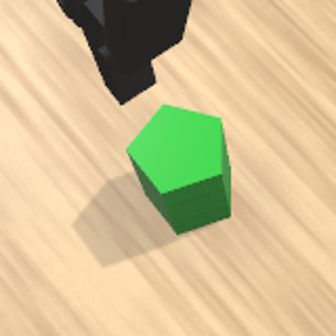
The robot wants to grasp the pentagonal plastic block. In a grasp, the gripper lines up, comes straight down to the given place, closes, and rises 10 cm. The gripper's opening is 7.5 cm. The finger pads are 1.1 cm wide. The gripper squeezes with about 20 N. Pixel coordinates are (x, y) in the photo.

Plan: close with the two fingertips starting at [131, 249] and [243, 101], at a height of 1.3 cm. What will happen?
It's held firmly, and lifts cleanly.
